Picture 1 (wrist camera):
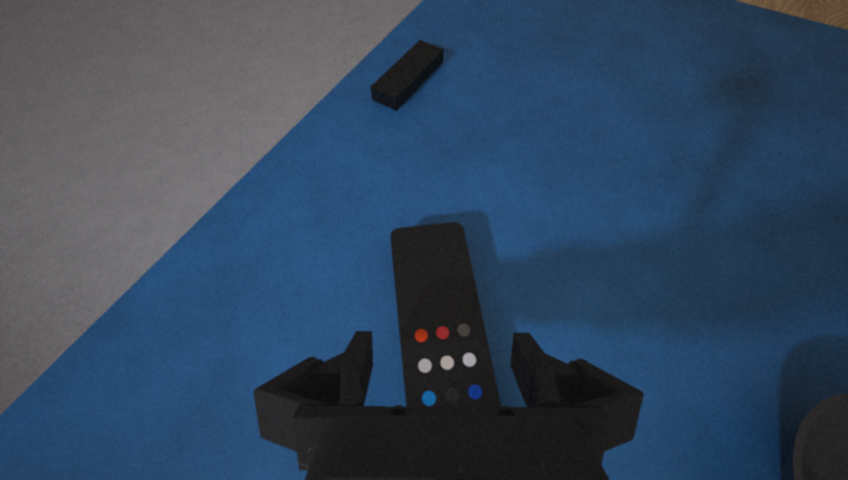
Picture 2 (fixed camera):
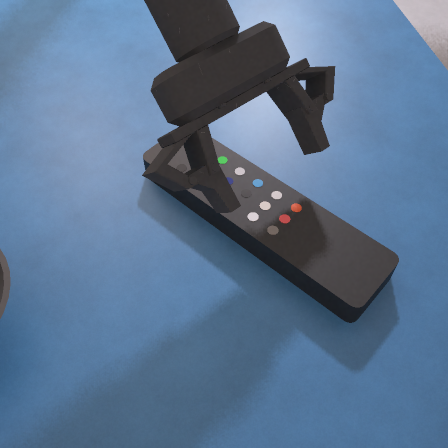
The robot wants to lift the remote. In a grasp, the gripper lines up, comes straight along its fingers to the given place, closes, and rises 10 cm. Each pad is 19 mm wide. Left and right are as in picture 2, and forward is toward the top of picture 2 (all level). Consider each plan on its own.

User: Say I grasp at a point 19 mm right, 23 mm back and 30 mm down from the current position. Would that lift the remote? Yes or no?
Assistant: Yes

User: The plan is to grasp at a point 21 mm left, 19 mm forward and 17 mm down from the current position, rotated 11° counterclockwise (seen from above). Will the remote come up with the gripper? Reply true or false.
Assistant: false

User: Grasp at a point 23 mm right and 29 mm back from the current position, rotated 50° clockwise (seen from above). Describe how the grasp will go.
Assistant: The fingers miss it, and close on air.

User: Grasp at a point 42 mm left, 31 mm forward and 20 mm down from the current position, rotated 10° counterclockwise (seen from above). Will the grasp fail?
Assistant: No

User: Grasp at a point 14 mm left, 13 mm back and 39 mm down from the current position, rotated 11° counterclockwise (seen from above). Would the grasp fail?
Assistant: Yes
